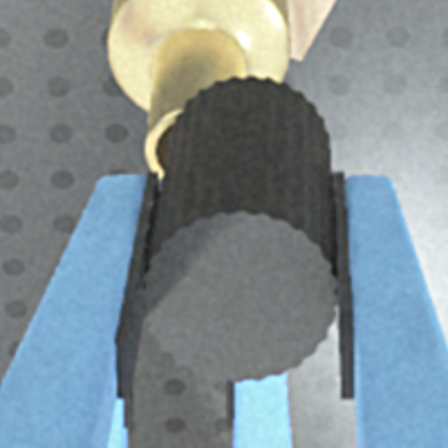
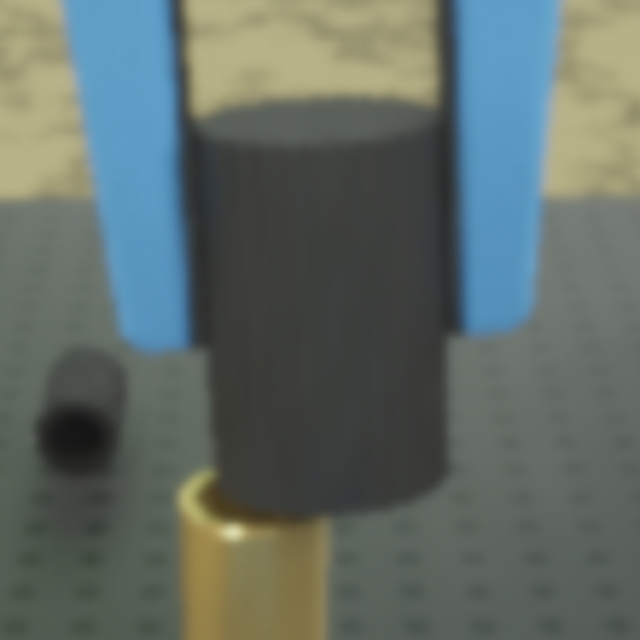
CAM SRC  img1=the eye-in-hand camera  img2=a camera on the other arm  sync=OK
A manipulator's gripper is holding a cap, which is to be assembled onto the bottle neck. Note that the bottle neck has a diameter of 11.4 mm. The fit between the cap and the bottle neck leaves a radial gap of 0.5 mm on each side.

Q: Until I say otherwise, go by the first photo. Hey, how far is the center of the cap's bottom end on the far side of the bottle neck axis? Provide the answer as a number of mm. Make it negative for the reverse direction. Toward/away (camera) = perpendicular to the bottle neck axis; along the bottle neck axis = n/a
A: -1.2
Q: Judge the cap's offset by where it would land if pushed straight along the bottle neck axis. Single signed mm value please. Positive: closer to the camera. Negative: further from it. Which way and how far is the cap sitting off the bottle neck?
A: 1.2
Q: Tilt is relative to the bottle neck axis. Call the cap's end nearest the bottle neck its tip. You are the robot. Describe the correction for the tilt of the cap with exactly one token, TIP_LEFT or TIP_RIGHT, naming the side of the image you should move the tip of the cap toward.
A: TIP_LEFT
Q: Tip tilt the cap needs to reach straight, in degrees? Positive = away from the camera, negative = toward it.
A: -7°
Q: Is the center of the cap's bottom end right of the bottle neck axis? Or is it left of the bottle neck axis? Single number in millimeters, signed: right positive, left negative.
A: 6.0
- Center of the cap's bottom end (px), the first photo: (249, 149)
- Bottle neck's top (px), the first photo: (196, 151)
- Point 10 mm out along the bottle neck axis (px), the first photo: (194, 208)
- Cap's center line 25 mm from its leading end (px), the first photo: (241, 282)
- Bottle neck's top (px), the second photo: (253, 496)
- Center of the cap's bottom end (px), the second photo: (331, 473)
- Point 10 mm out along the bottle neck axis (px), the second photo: (253, 378)
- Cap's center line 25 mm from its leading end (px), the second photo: (318, 153)
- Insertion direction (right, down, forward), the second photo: [0.00, 0.90, 0.44]
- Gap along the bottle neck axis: 1.3 mm
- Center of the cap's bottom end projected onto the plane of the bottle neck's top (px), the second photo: (331, 488)
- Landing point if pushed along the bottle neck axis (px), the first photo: (249, 141)
